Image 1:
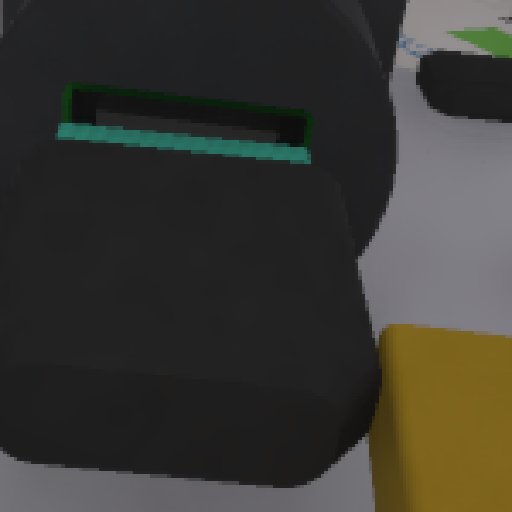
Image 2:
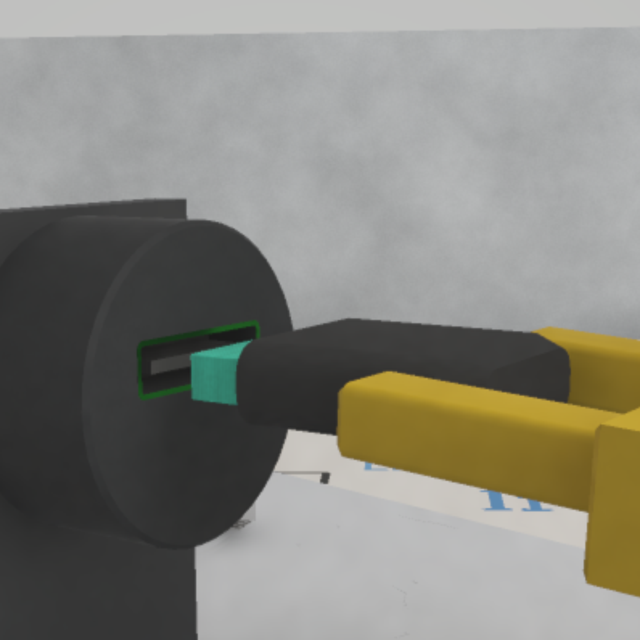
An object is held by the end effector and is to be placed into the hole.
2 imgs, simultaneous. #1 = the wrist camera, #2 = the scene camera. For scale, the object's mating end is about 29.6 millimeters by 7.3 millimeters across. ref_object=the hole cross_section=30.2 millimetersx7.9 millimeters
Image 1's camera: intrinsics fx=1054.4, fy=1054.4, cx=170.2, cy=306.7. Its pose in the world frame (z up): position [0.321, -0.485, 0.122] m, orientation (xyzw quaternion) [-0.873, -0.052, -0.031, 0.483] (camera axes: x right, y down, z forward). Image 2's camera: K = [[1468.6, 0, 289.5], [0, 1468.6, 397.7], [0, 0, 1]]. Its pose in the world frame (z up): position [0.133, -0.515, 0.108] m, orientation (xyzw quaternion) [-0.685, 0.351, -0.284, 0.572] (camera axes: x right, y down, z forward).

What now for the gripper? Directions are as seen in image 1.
It's lined up and straight, so slide it straight in.
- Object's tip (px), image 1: (181, 162)
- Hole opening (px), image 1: (186, 131)
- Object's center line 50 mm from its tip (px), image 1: (162, 419)
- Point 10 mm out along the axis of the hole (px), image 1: (182, 163)
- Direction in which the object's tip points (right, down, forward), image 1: [0.04, -0.53, 0.85]
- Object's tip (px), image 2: (246, 362)
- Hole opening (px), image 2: (201, 358)
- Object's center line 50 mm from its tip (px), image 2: (522, 391)
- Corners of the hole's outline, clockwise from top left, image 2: (140, 346), (255, 324), (256, 368), (142, 395)
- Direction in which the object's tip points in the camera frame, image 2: [-0.82, -0.10, 0.57]
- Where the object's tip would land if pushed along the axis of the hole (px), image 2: (201, 357)
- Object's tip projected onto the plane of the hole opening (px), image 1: (185, 131)

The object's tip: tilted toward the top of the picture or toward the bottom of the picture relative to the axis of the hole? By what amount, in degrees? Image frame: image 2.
Down, 0.2 degrees
